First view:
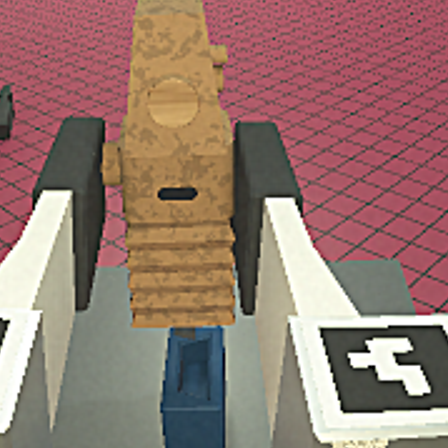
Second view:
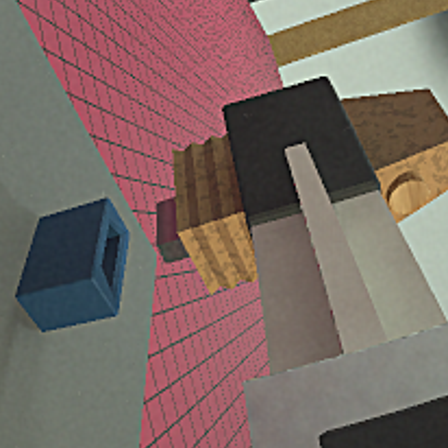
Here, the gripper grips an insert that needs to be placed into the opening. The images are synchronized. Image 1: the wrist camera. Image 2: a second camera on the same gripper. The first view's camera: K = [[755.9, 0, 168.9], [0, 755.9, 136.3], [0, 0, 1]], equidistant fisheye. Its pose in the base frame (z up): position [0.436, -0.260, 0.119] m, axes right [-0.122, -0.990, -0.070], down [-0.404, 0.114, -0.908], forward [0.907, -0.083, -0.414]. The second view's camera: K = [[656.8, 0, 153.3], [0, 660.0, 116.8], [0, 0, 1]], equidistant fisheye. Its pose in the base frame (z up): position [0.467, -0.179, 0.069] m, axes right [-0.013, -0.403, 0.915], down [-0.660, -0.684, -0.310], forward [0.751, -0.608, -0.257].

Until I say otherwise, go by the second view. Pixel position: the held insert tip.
(159, 230)

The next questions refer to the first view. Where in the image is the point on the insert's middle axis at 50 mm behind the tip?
(172, 55)

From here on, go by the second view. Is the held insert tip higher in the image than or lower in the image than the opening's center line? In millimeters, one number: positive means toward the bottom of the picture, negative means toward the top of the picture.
-2.0

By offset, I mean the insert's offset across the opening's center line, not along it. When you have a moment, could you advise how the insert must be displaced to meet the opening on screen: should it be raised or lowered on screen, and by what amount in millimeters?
Lowered, 2.0 mm

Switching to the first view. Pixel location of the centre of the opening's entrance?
(193, 364)

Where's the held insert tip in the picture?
(184, 317)

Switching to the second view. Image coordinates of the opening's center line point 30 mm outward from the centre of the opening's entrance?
(258, 212)

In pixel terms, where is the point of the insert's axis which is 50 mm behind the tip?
(407, 146)

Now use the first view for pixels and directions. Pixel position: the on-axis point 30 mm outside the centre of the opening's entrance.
(184, 233)

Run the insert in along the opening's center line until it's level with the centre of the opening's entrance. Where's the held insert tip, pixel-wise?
(187, 359)

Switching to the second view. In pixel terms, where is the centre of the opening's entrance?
(113, 253)

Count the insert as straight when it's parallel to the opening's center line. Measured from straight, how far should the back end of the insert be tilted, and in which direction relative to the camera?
3°, toward the camera

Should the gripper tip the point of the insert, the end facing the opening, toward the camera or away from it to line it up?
Away from it

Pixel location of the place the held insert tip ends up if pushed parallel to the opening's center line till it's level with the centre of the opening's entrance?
(111, 243)

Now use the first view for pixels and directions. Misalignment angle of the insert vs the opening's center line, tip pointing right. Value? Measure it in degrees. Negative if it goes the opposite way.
-1

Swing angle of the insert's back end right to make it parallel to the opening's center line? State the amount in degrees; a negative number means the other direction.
-1

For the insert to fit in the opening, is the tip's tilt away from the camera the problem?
No

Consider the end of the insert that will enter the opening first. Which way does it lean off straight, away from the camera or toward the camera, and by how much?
Toward the camera, 3°
